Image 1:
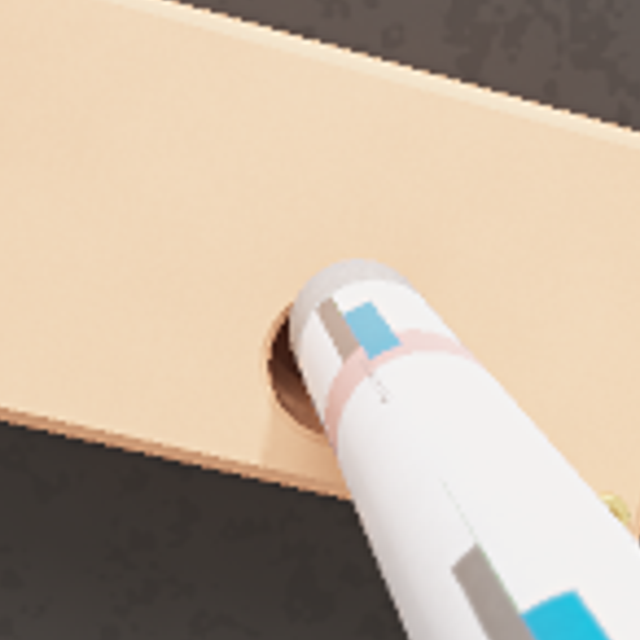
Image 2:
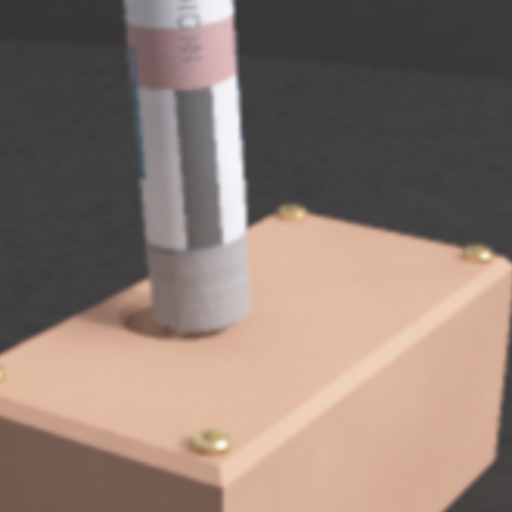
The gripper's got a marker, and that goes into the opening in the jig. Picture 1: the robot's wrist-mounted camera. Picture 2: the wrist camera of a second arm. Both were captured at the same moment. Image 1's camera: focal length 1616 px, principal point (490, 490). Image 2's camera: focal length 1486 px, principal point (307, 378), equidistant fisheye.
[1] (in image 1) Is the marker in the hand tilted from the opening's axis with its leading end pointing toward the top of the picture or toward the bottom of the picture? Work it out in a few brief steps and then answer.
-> Leading end at (356, 326)
50 mm back along its center line: (430, 445)
If it were straight, that would be at (391, 404)
The difference has a component of 43.1 px toward the bottom of the picture
At about 11.64 px/mm, that's 43.1 / 11.64 = 3.7 mm
Its back end leans asin(3.7 / 50) = 4° that way, so its leading end points toward the top of the picture
=> up
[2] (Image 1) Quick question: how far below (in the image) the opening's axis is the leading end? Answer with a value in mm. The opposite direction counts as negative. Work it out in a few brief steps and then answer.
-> Leading end at (356, 326), opening at (341, 367)
Gap along the axis ≈ 1.8 mm
Pushed straight in, it lands at (355, 324)
Its miss has a component of 43.1 px toward the top of the picture
Scale that way ≈ 8.64 px/mm
Offset = 43.1 / 8.64 = 5.0 mm
=> -5.0
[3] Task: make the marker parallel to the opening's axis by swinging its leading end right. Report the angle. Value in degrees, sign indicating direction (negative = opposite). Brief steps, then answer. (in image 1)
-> Leading end at (356, 326)
50 mm back along its center line: (430, 445)
If it were straight, that would be at (391, 404)
The difference has a component of 38.6 px right
At about 11.82 px/mm, that's 38.6 / 11.82 = 3.3 mm
Its back end leans asin(3.3 / 50) = 4° that way, so its leading end points left
=> 4
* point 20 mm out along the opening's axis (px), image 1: (350, 397)
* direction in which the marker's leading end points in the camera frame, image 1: [-0.20, -0.30, 0.93]
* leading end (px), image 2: (202, 315)
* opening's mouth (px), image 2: (175, 317)
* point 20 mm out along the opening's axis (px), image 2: (177, 199)
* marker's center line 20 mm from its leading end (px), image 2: (192, 196)
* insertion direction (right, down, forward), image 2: [-0.04, 0.91, 0.42]
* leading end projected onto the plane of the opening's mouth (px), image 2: (202, 325)
